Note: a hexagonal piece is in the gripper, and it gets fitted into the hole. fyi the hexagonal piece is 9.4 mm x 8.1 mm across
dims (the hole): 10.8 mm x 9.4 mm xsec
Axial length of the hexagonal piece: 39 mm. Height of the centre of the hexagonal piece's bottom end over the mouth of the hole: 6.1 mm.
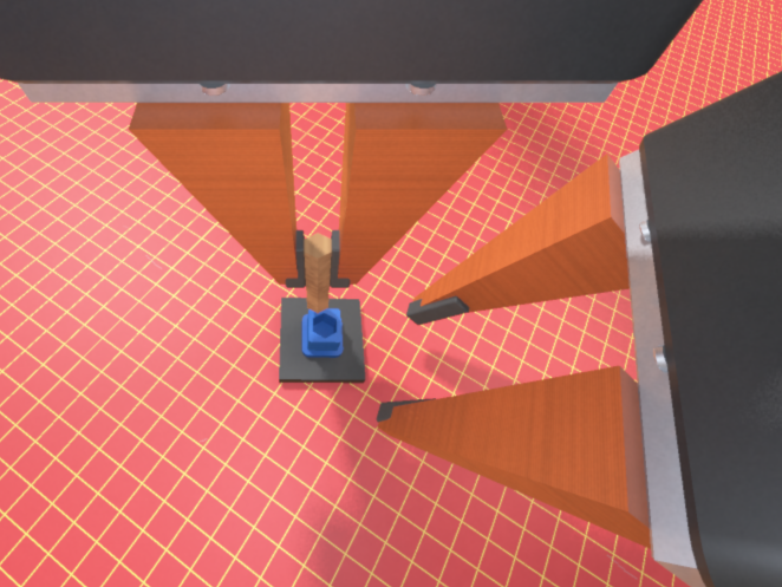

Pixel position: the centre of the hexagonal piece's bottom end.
(317, 302)

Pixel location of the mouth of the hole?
(324, 325)

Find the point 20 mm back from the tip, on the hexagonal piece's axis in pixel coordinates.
(317, 276)

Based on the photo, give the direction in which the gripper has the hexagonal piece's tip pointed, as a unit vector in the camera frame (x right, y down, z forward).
[0.00, 0.49, 0.87]

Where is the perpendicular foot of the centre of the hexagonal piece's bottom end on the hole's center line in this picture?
(326, 318)

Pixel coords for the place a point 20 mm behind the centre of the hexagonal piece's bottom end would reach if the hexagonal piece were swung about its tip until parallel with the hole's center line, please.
(322, 276)

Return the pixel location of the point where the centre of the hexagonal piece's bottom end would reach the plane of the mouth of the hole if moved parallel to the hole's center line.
(316, 309)

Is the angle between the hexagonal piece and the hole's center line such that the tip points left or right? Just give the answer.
right

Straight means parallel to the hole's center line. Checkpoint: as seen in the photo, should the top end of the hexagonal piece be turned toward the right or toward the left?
right

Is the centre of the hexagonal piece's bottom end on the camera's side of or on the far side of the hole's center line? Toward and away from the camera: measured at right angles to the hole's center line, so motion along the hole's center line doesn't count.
far side

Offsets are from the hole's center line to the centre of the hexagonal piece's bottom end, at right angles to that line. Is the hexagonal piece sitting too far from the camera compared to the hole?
Yes
